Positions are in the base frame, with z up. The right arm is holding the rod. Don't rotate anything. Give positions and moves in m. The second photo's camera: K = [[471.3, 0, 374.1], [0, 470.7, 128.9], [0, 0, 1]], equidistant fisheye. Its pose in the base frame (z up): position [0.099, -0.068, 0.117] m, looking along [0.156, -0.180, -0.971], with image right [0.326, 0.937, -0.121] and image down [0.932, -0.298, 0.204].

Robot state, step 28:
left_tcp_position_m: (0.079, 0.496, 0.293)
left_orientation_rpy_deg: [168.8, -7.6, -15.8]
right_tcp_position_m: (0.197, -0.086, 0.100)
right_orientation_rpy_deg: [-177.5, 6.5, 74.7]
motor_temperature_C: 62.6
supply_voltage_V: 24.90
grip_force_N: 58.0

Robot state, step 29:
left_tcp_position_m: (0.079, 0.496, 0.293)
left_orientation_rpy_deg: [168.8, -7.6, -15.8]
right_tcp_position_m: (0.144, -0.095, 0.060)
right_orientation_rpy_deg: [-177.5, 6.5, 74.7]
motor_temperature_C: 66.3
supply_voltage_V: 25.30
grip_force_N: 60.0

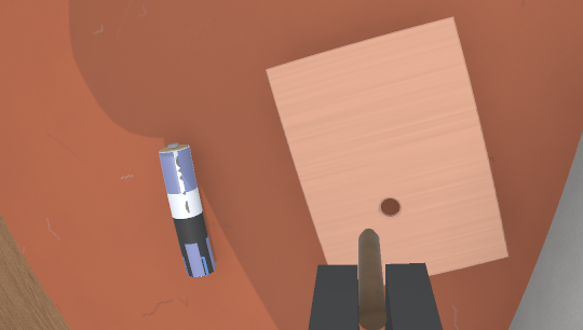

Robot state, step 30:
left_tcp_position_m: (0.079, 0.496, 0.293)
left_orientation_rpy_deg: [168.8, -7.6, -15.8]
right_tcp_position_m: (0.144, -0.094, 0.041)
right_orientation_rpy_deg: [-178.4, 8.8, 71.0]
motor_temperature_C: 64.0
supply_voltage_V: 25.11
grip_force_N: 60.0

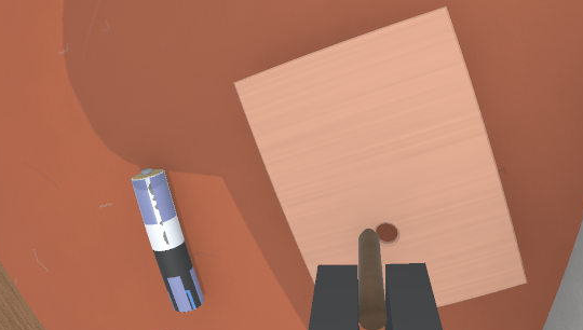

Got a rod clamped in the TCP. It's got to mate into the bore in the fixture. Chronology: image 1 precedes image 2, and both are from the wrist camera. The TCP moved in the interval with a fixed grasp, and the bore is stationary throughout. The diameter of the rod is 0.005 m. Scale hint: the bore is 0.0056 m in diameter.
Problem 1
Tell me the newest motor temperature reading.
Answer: 64.0 C
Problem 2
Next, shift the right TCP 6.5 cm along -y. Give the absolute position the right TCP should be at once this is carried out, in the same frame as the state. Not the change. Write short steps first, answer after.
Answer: Now at (0.144, -0.094, 0.041)
Move by (0.000, -0.065, 0.000)
x: 0.144 + 0.000 = 0.144
y: -0.094 - 0.065 = -0.159
z: 0.041 + 0.000 = 0.041
Answer: (0.144, -0.159, 0.041)
